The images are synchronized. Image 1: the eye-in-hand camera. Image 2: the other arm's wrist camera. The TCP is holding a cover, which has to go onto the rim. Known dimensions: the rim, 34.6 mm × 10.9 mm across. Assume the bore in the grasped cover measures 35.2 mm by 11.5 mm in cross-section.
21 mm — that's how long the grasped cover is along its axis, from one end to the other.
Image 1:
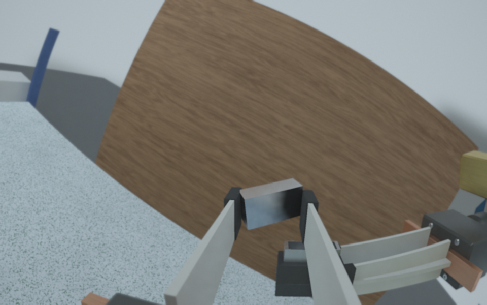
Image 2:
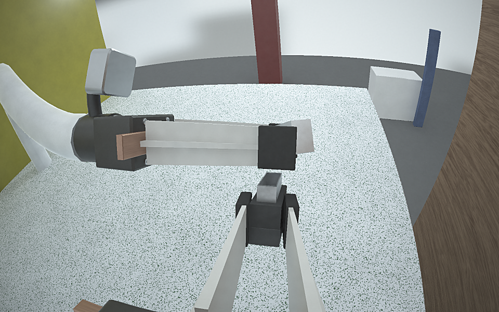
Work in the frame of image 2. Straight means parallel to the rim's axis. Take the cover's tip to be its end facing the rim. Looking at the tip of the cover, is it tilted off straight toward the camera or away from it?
Toward
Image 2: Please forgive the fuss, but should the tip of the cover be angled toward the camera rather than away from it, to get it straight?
No
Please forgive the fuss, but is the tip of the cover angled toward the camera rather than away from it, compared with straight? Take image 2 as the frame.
Yes
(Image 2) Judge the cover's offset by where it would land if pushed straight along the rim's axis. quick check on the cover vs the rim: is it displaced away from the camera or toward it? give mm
away from the camera, 25 mm
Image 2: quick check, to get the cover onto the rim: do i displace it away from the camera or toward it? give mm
toward the camera, 25 mm
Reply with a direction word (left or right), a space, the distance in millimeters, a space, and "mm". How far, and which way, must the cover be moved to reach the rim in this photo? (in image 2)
left 15 mm
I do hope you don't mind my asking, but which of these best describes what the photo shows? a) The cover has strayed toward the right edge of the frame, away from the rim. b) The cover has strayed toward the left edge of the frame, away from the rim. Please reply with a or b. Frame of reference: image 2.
a
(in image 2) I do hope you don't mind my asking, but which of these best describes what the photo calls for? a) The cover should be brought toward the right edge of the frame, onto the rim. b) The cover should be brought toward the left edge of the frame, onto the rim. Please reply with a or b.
b
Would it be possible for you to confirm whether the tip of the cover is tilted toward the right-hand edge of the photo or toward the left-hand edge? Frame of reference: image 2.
It is tilted toward the right-hand edge.
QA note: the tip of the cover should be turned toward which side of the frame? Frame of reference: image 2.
Left
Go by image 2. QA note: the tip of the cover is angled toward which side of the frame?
Right
